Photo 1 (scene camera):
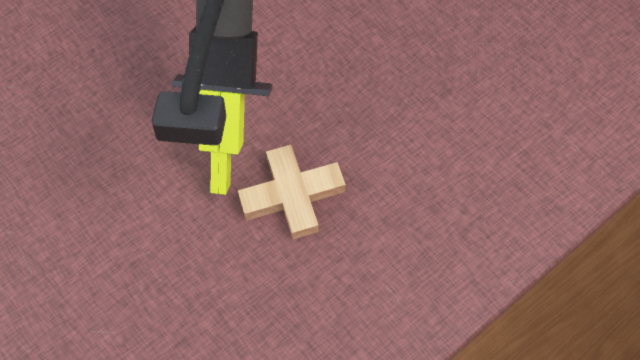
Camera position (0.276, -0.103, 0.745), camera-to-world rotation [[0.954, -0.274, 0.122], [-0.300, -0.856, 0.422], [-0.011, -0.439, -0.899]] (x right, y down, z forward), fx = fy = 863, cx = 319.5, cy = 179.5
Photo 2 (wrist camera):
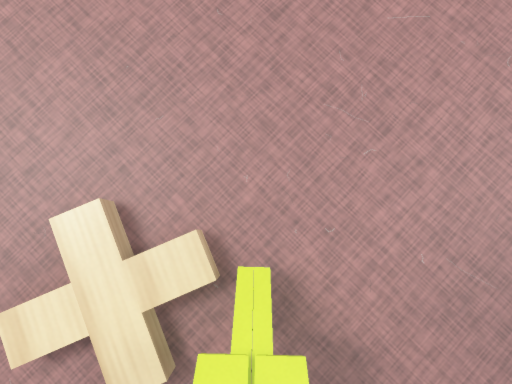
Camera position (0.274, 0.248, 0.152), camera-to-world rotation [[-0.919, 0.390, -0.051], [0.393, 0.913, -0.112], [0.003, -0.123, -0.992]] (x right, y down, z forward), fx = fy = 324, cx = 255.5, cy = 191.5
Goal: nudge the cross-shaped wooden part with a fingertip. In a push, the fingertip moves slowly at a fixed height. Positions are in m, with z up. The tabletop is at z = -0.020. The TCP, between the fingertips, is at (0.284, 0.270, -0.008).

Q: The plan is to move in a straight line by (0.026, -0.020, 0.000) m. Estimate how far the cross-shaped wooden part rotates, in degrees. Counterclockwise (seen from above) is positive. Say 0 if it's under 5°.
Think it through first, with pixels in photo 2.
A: The push goes from (253, 281) to (188, 264).
In photo 2, it goes mostly left.
The center of mass is at (113, 294).
The push's line passes above the center of mass.
Pushing left, above the center of mass, turns it counterclockwise.
Answer: 10

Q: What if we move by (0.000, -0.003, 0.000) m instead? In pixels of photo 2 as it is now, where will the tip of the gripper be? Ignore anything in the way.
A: (251, 274)
